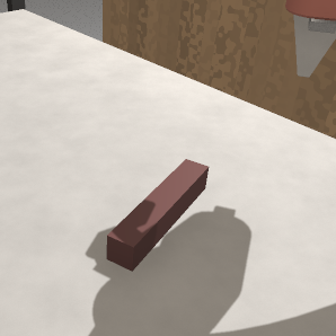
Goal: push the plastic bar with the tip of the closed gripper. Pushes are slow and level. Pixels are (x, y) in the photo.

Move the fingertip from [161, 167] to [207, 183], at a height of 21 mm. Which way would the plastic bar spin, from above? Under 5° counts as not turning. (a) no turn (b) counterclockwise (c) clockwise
c
